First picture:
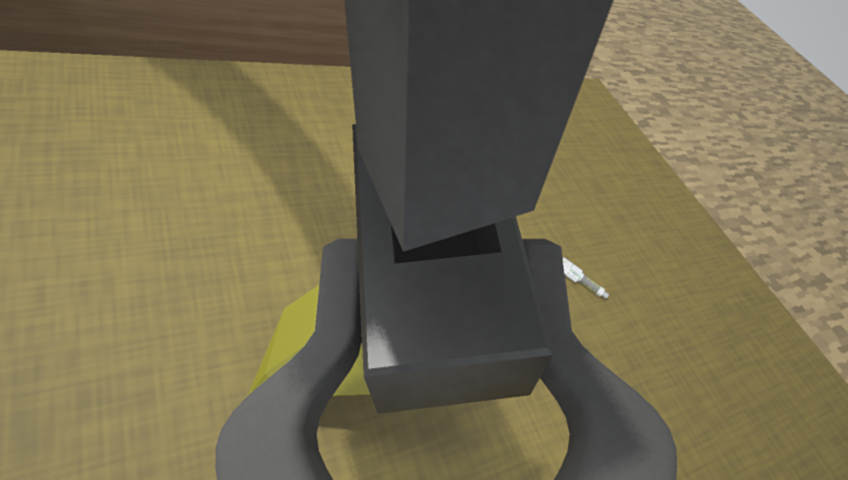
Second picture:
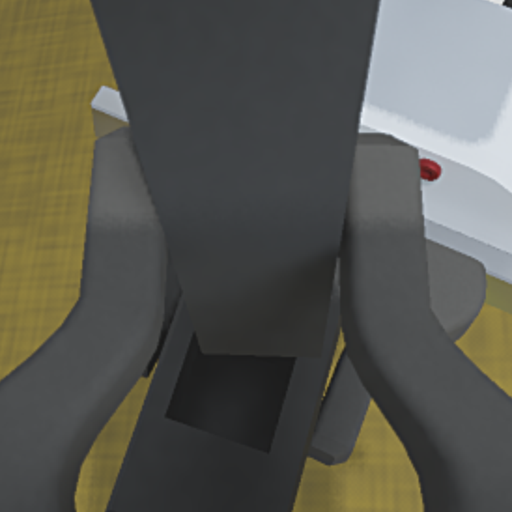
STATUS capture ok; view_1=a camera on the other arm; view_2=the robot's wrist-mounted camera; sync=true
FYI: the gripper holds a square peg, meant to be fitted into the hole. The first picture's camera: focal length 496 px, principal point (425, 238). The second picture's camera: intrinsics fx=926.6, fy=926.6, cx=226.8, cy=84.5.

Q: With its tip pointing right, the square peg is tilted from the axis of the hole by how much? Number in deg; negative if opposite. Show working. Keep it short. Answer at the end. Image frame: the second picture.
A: Tip at (262, 299)
50 mm back along its center line: (254, 158)
If it were straight, that would be at (286, 166)
The difference has a component of 31.3 px left
At about 9.93 px/mm, that's 31.3 / 9.93 = 3.2 mm
Its rear end leans asin(3.2 / 50) = 4° that way, so its tip points right
=> +4
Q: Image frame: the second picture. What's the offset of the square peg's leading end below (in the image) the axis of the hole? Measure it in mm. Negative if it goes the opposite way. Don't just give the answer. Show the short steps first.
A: Tip at (262, 299), hole at (233, 381)
Gap along the axis ≈ 19.3 mm
Pushed straight in, it lands at (257, 329)
Its miss has a component of 51.4 px toward the top of the picture
Scale that way ≈ 6.21 px/mm
Offset = 51.4 / 6.21 = 8.3 mm
=> -8.3
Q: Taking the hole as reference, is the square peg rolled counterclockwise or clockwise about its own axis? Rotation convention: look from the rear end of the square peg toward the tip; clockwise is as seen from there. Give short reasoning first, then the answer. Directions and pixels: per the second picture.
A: Across its tip, its midline runs from (212, 297) to (313, 300)
Matched to the hole, that would run from (214, 284) to (312, 314)
So it's rolled about 15° counterclockwise
=> Counterclockwise
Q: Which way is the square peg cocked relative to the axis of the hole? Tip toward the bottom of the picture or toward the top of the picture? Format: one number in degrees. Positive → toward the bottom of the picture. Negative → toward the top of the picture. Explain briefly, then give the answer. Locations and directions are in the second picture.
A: Tip at (262, 299)
50 mm back along its center line: (254, 158)
If it were straight, that would be at (286, 166)
The difference has a component of 8.1 px toward the top of the picture
At about 9.17 px/mm, that's 8.1 / 9.17 = 0.9 mm
Its rear end leans asin(0.9 / 50) = 1° that way, so its tip points toward the bottom of the picture
=> +1
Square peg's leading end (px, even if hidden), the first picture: (442, 183)
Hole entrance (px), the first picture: (441, 214)
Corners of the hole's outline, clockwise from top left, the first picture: (386, 180), (482, 171), (501, 252), (394, 263)
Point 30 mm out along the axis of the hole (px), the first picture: (443, 66)
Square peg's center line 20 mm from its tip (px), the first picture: (458, 45)
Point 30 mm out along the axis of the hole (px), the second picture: (237, 339)
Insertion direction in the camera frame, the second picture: [-0.01, 0.47, 0.88]
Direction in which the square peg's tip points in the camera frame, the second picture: [0.05, 0.48, 0.87]
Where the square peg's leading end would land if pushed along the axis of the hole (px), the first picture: (440, 261)
